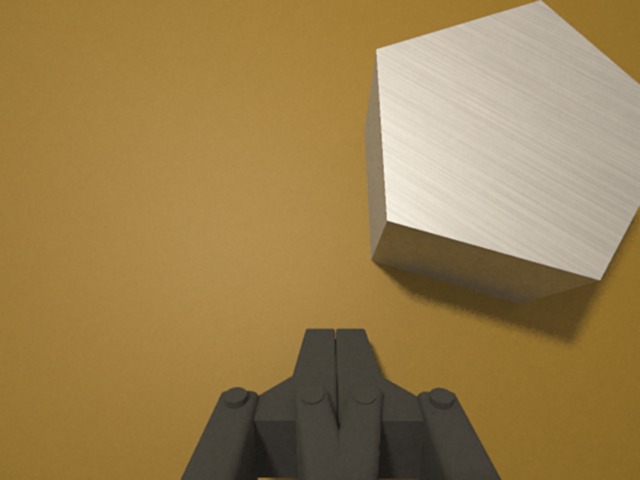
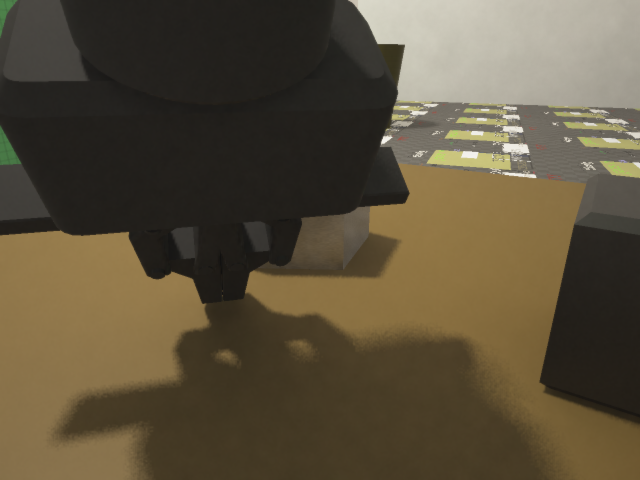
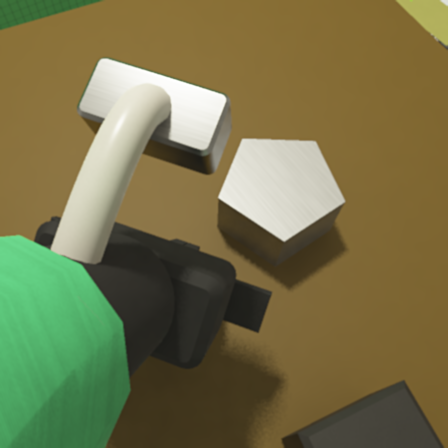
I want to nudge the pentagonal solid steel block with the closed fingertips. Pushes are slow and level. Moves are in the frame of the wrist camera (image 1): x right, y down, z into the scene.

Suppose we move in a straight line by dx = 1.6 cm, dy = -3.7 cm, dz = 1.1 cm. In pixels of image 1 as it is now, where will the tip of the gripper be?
(387, 217)

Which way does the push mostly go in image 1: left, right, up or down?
up

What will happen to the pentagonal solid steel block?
It slides, and turns clockwise by about 15° (seen from above).

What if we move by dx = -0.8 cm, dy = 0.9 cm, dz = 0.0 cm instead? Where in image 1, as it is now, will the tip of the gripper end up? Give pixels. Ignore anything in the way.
(307, 385)

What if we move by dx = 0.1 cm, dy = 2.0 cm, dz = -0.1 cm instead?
(337, 424)

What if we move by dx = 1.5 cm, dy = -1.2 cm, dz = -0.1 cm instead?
(389, 309)
